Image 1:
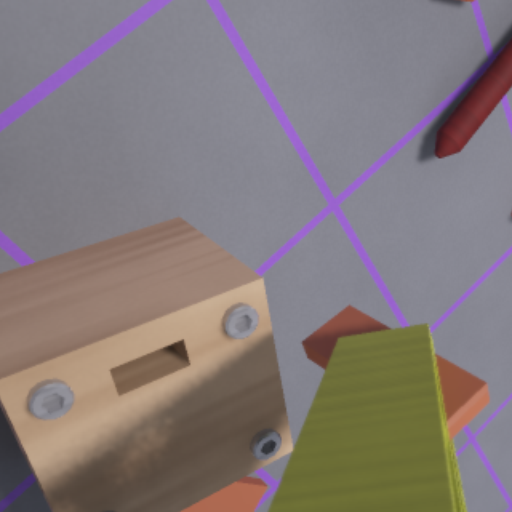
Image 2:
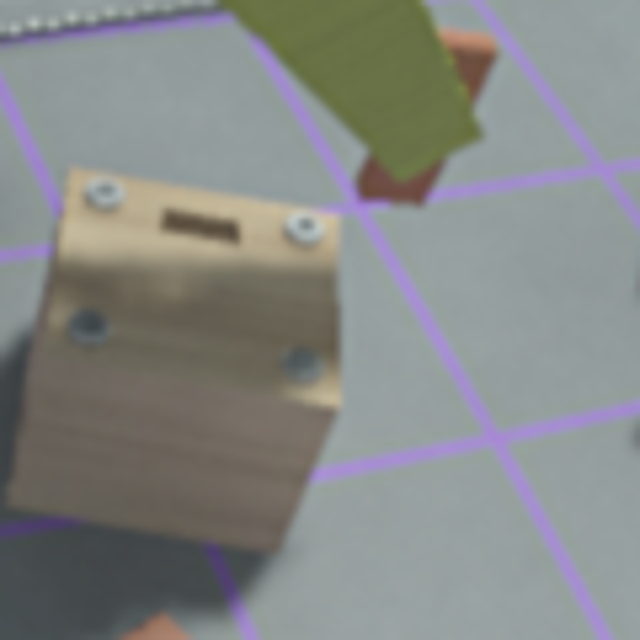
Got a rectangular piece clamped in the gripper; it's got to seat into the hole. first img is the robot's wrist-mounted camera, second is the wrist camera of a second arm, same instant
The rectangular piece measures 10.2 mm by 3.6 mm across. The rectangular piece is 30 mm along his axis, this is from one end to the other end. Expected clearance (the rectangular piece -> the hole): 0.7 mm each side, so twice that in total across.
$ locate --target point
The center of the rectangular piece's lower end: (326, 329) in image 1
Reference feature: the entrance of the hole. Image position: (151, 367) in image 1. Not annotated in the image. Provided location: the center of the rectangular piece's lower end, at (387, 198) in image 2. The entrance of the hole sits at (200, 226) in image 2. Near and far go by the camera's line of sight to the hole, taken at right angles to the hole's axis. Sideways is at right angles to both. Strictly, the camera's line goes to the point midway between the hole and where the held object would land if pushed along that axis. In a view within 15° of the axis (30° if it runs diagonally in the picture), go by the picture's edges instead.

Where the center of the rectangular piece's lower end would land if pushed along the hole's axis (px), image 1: (291, 304)

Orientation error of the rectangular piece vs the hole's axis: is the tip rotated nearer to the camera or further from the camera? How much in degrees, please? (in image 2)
0 degrees

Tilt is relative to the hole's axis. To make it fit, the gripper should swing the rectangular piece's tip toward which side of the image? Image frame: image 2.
Right

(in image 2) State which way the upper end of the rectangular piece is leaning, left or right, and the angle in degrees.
Right, 6 degrees
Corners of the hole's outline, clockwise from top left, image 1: (109, 369), (183, 339), (190, 365), (118, 396)
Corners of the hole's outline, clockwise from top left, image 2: (162, 207), (240, 221), (239, 245), (160, 231)

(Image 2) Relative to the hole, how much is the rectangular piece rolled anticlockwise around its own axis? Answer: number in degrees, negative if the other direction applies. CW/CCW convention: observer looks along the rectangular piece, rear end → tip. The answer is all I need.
12

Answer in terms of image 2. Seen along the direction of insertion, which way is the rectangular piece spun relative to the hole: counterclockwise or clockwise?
It's spun counterclockwise.
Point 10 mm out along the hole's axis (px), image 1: (179, 398)
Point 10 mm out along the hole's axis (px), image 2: (215, 174)
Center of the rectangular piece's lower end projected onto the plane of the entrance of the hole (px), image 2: (367, 251)

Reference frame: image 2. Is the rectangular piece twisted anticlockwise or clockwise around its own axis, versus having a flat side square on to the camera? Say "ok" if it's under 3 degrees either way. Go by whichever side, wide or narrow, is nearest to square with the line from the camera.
Anticlockwise
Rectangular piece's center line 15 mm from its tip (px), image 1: (391, 369)

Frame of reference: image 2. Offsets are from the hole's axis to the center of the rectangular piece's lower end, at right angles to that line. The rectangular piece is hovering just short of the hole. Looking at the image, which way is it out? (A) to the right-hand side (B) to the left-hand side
A

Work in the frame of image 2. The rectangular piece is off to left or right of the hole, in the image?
Right
